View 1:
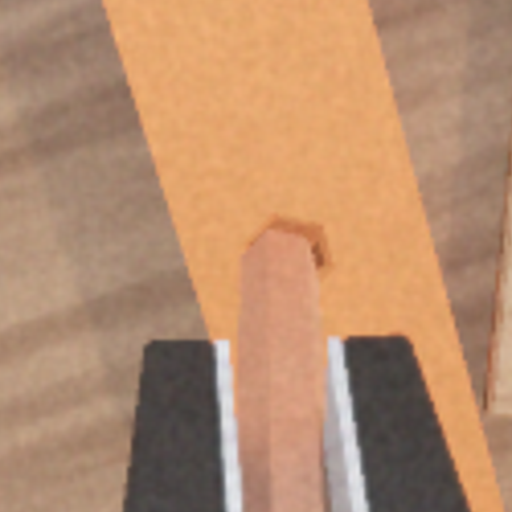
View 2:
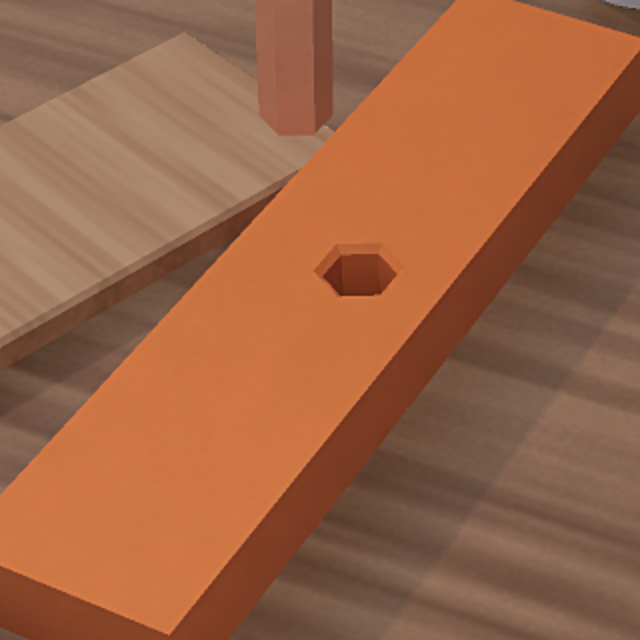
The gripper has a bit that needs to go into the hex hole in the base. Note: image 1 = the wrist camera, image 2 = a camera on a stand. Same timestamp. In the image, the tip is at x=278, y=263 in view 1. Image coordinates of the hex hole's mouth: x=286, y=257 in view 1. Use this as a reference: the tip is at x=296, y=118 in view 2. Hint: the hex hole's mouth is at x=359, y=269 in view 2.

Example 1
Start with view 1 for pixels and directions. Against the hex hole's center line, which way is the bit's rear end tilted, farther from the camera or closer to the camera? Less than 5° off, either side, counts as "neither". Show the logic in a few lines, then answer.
If it were straight, the bit would be seen about 20° from end-on
It's seen about 22° from end-on
Its rear end leans 22 - 20 = 2° farther from the camera, so its tip points closer to the camera
=> neither
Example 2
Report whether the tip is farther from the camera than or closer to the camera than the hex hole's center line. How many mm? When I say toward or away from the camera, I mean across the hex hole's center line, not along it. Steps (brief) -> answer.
View 1: tip at x=278, y=263, hex hole at x=286, y=257
View 2: tip at x=296, y=118, hex hole at x=359, y=269
Let g be the gap along the axis, d the offset away from view 1's camera, and s the offset to the right in view 1
s ≈ -0.8 mm
In view 1 it looks 0.4 mm out along the axis: 0.35 g + 0.94 d = 0.4
In view 2 it looks 13.7 mm out along the axis: 0.76 g + 0.48 d + 0.43 s = 13.7
Solving: g = 23.8 mm, d = -8.4 mm
=> 8.4 mm closer
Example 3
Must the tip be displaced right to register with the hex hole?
Yes
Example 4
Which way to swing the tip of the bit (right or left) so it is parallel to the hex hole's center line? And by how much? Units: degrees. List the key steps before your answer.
Tip at x=278, y=263
30 mm back along its center line: x=283, y=425
If it were straight, that would be at x=291, y=411
The difference has a component of 9.1 px left
At about 14.25 px/mm, that's 9.1 / 14.25 = 0.6 mm
Its rear end leans asin(0.6 / 30) = 1° that way, so its tip points right
=> 1° left
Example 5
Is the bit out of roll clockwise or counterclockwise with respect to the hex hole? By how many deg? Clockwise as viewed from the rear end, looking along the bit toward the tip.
1° counterclockwise
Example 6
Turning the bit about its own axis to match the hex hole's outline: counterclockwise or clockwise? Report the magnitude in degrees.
1° clockwise
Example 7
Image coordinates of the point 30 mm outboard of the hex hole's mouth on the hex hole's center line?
x=298, y=385
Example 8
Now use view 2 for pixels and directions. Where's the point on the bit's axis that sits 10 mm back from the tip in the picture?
x=293, y=24
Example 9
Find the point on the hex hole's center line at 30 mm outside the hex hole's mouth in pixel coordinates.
x=347, y=13
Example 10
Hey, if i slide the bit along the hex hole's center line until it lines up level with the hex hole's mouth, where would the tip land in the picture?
x=310, y=316
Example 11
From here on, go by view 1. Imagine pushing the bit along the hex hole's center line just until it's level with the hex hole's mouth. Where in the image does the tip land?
x=271, y=173
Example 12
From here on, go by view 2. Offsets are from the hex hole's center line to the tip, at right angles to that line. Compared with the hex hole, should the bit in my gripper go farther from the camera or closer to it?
It should go farther from the camera.
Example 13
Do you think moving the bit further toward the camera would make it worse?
Yes
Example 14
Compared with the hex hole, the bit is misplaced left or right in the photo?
Left
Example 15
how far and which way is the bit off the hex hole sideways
5.1 mm left
